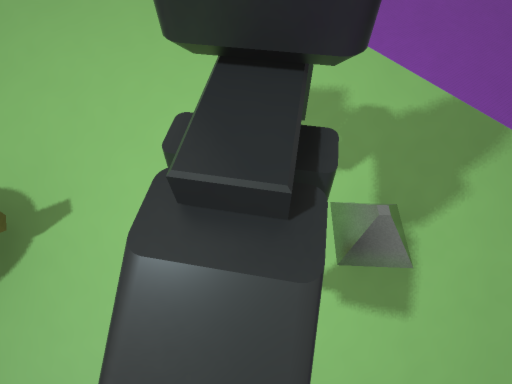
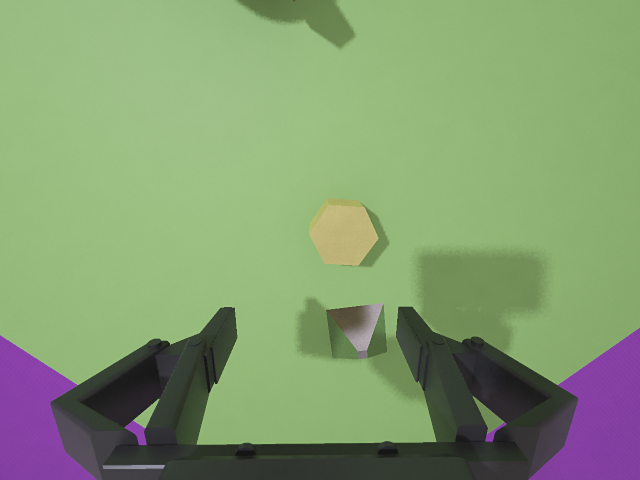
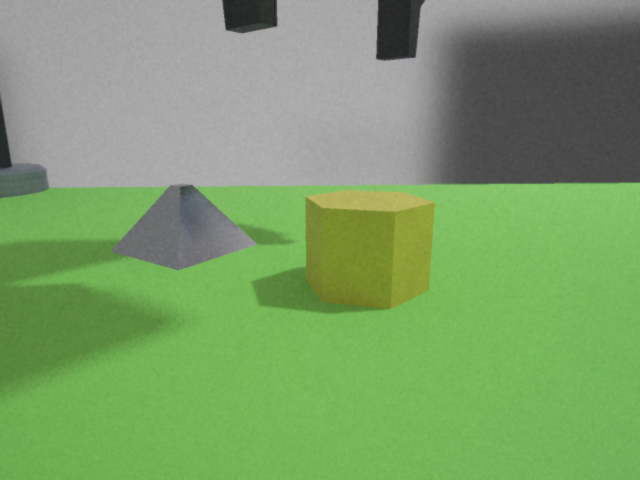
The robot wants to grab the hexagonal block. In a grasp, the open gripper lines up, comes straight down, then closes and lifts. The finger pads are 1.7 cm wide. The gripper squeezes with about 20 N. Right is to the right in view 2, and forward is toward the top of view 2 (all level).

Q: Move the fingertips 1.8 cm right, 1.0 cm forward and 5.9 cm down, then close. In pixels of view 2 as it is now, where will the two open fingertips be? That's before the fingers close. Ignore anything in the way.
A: [284, 262] and [401, 261]

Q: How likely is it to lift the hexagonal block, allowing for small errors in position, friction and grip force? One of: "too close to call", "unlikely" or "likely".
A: too close to call
